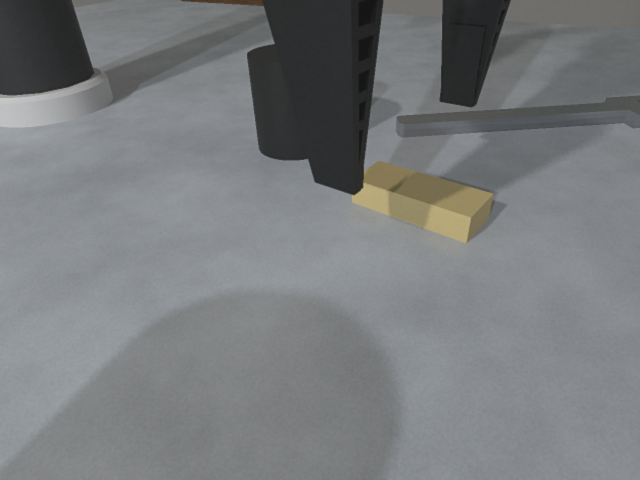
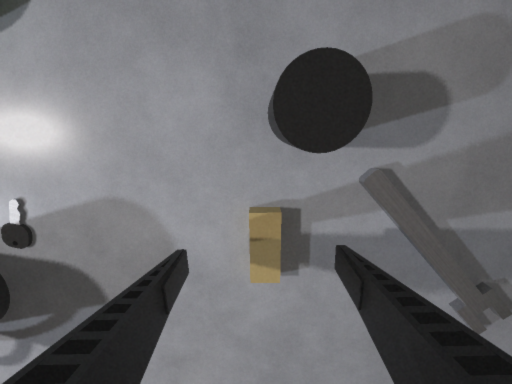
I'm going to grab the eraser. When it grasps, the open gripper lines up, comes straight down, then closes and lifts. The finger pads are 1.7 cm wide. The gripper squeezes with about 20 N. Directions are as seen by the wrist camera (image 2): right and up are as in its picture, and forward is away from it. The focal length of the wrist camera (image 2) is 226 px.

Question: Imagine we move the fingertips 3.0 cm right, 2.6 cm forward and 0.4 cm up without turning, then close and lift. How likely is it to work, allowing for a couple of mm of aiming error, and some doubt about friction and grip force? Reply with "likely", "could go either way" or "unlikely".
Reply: likely

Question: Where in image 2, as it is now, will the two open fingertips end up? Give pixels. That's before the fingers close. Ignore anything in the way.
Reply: (238, 244) and (363, 241)
